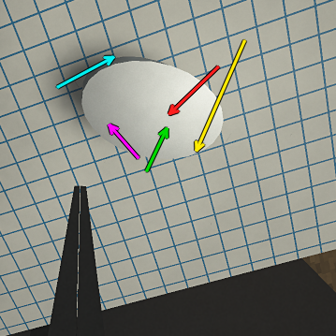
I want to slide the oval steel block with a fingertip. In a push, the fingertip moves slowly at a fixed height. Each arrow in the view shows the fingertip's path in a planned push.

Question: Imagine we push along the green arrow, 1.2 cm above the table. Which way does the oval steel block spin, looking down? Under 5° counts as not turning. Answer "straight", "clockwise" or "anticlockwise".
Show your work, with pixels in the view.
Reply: The push goes from (146, 170) to (166, 128).
In the view, it goes mostly up.
The center of mass is at (146, 105).
The push's line passes right of the center of mass.
Pushing up, right of the center of mass, turns it counterclockwise.
Answer: anticlockwise
